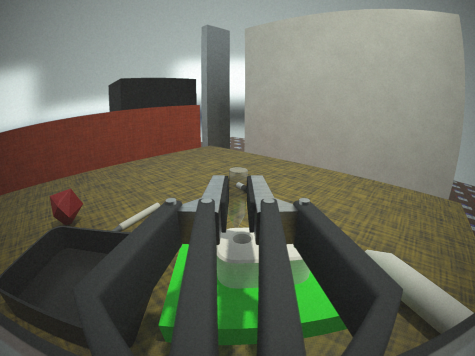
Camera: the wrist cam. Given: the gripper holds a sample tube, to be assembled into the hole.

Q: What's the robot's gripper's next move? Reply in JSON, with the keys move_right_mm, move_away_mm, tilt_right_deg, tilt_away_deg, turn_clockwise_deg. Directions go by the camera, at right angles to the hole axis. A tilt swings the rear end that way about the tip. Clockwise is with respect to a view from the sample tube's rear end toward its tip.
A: {"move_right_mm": 3.8, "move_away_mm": -1.6, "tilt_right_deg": -2, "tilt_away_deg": 0, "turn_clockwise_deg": 0}
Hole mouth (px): (242,237)
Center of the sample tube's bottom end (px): (236,226)
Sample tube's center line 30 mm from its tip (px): (237,182)
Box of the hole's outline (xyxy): [232, 232, 251, 242]
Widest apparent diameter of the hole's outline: 19 px
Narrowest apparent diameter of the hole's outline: 10 px
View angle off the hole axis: 56 deg
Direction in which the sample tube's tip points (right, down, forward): [-0.04, 0.95, 0.31]
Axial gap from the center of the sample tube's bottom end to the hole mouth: 0.7 cm
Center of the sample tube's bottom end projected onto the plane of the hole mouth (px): (236,236)
